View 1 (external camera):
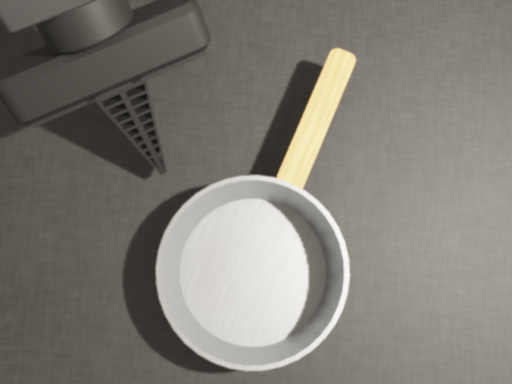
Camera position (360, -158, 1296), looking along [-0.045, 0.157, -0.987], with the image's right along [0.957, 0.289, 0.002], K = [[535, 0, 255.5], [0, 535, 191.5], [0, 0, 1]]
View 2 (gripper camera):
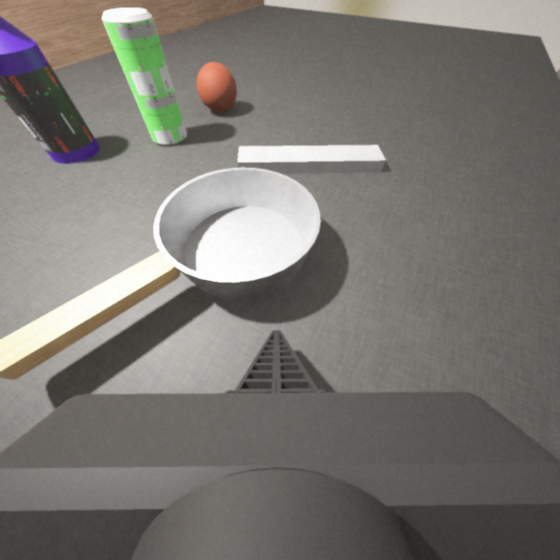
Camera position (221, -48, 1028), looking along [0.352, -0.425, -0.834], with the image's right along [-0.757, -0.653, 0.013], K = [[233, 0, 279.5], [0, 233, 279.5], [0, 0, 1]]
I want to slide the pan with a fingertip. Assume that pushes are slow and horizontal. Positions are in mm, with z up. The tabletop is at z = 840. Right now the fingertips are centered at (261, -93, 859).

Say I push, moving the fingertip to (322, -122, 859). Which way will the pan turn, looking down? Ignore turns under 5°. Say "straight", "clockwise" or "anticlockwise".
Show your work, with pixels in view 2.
The push goes from (276, 337) to (245, 270).
In view 2, it goes mostly up.
The center of mass is at (235, 240).
The push's line passes through the center of mass.
Pushing up, through the center of mass, slides it with almost no turn.
Answer: straight

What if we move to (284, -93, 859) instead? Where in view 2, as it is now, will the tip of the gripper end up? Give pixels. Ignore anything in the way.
(253, 318)

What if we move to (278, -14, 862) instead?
(170, 412)
